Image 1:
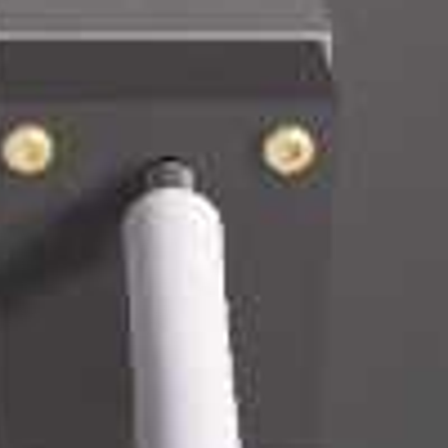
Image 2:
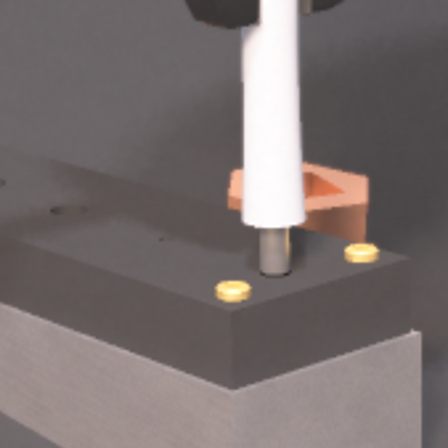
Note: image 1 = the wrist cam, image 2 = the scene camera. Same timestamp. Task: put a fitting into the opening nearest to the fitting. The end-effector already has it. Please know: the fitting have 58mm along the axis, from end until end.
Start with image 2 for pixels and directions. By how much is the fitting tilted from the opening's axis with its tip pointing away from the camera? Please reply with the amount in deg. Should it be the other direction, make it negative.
0
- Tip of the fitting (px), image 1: (168, 177)
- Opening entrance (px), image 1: (167, 175)
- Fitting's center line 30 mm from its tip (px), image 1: (183, 384)
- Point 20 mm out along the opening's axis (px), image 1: (176, 301)
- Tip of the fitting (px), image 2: (275, 270)
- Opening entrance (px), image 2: (275, 272)
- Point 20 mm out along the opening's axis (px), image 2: (272, 153)
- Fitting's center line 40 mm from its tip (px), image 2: (269, 27)
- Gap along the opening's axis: 0.4 mm
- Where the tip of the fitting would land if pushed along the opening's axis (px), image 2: (275, 272)
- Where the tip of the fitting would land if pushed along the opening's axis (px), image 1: (168, 175)
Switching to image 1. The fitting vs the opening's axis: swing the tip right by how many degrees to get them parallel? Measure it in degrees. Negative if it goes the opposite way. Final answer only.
0
